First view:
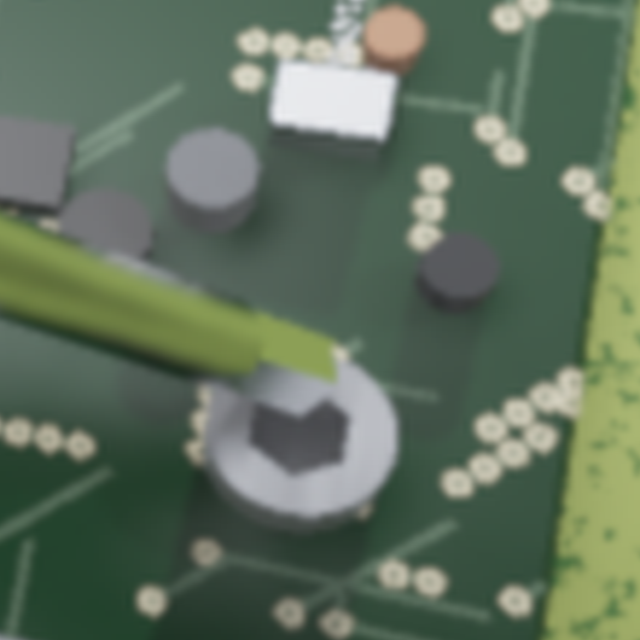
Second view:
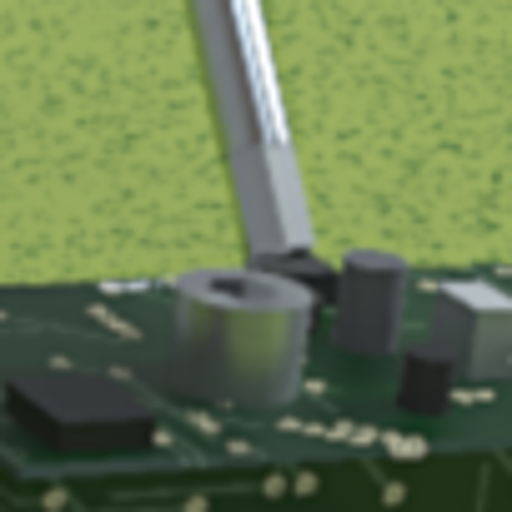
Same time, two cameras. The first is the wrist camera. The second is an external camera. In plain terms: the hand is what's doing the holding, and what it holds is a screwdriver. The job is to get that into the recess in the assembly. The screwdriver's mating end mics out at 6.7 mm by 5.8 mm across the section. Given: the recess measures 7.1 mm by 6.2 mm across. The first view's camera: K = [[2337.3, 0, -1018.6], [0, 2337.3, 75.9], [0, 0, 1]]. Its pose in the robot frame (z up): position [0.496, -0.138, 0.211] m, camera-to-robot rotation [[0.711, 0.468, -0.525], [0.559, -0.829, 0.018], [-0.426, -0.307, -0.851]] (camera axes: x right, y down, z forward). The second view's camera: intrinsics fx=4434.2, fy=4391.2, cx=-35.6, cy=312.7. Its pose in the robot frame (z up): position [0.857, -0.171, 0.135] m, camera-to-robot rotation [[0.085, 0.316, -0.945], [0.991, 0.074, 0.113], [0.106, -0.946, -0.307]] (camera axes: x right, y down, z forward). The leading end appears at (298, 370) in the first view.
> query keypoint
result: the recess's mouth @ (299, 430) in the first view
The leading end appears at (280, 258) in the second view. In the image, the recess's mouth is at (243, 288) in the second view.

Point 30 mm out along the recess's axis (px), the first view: (325, 343)
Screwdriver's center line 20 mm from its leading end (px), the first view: (130, 311)
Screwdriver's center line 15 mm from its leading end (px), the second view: (243, 99)
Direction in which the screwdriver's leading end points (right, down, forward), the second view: [0.21, 0.97, -0.15]
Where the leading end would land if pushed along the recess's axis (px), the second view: (277, 284)
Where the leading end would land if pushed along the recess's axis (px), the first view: (296, 377)

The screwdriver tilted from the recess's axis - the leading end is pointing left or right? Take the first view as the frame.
Right

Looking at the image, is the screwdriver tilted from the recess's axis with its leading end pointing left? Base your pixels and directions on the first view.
No

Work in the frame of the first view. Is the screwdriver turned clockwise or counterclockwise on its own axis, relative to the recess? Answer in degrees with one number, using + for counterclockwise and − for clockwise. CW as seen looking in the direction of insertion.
14.4

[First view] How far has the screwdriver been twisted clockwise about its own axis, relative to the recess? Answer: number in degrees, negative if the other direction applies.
-14.4

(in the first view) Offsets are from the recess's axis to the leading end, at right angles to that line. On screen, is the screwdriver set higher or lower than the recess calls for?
higher

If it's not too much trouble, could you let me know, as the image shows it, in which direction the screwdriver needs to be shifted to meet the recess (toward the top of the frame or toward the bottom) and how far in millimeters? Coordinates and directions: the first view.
Toward the bottom of the frame, 3.8 mm

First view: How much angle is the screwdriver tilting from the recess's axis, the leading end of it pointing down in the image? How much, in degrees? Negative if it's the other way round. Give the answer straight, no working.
4.8

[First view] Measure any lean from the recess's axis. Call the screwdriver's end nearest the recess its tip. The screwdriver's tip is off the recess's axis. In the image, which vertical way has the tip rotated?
Down

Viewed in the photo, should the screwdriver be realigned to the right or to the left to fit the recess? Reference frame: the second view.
Left

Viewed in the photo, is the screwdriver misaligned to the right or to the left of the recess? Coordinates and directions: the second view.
Right
